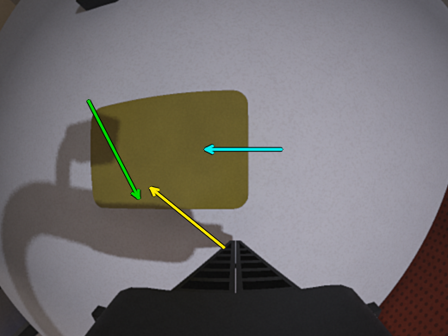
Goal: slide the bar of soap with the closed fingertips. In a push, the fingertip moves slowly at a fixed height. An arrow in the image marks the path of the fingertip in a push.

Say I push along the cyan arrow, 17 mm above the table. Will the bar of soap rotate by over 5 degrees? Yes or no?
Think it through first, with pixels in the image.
The push goes from (281, 149) to (205, 149).
In the image, it goes mostly left.
The center of mass is at (165, 152).
The push's line passes through the center of mass.
Pushing left, through the center of mass, slides it with almost no turn.
Answer: No
